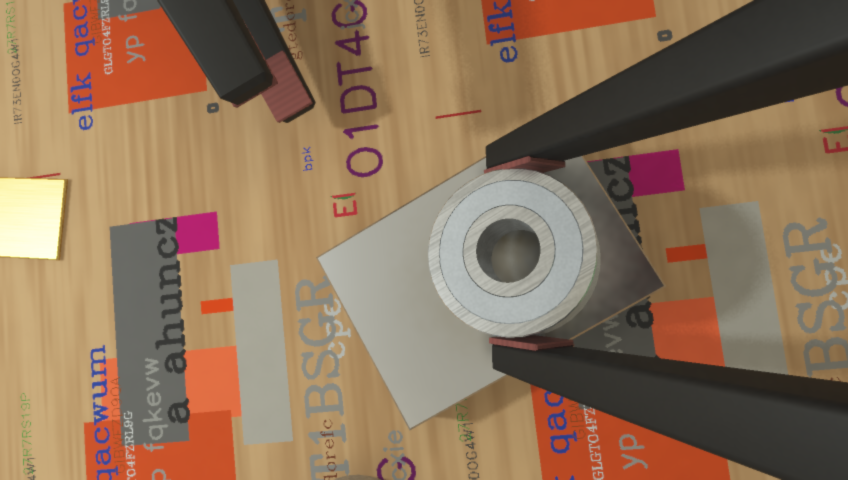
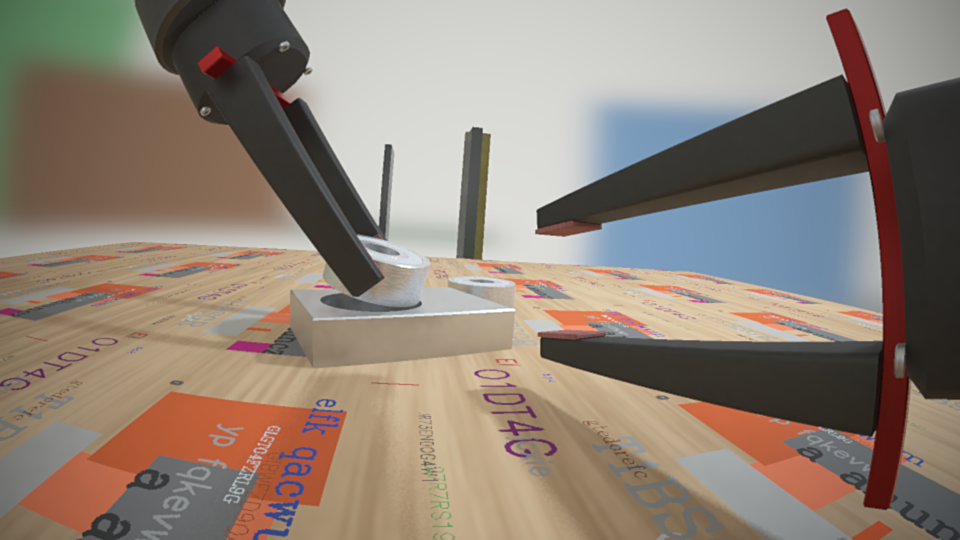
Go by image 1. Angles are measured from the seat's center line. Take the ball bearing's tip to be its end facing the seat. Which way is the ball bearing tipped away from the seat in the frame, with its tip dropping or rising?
dropping

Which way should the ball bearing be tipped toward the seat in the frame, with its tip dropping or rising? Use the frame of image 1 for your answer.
rising

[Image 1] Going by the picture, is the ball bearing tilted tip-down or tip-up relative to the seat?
tip-down

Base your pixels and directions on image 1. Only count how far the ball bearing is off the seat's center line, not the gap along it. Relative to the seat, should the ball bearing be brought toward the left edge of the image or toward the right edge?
It should be brought toward the left edge.

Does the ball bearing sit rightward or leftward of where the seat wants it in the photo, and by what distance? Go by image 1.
Rightward, 1 mm

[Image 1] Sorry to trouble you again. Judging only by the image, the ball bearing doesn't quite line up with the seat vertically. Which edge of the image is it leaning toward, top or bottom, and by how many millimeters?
Bottom, 4 mm

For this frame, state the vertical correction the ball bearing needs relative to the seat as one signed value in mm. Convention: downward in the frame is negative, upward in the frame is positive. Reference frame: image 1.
+4 mm

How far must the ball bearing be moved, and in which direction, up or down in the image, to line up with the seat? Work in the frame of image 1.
4 mm up

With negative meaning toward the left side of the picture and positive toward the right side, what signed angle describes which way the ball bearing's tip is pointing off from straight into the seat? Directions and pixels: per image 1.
+14°

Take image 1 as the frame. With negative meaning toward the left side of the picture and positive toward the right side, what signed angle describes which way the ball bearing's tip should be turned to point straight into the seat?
-14°
